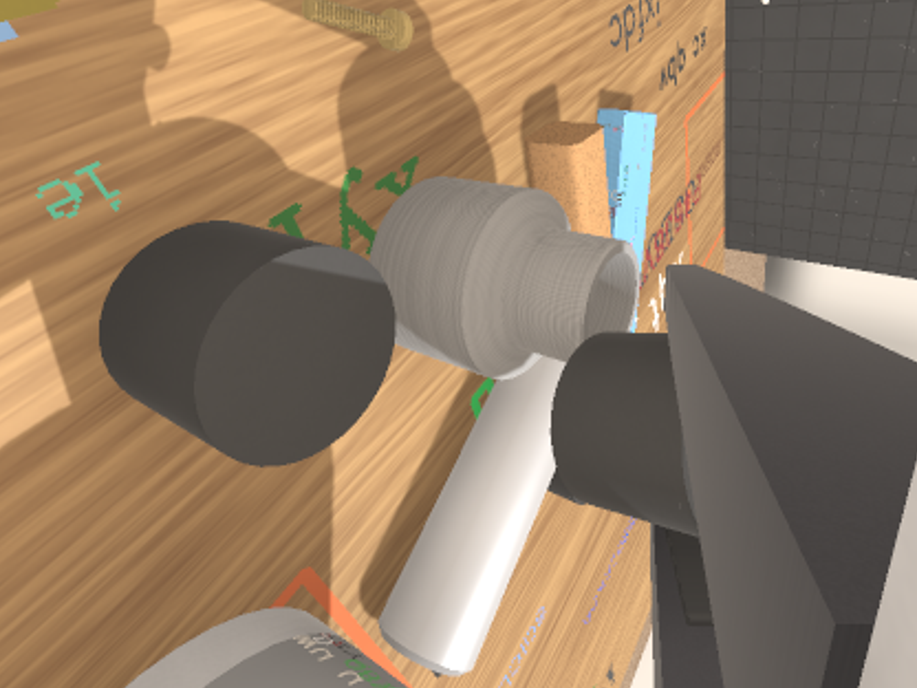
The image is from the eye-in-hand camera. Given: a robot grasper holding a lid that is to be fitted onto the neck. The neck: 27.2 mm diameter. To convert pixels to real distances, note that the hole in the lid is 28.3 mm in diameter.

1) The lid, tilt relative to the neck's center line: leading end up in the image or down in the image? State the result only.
Down
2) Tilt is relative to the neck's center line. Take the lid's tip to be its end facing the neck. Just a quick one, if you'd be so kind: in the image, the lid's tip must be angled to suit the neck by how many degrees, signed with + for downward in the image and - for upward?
-10°
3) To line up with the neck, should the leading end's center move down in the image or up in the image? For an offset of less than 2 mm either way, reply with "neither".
Up
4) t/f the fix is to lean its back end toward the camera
false
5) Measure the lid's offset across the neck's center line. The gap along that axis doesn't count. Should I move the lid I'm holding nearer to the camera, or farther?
I should move it farther.
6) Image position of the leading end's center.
(606, 415)
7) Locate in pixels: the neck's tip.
(614, 306)
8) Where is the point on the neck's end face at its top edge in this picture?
(630, 245)
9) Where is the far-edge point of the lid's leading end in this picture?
(652, 419)
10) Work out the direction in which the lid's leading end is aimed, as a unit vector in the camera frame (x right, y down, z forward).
[-0.73, 0.07, 0.68]
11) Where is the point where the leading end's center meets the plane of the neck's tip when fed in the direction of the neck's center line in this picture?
(582, 407)
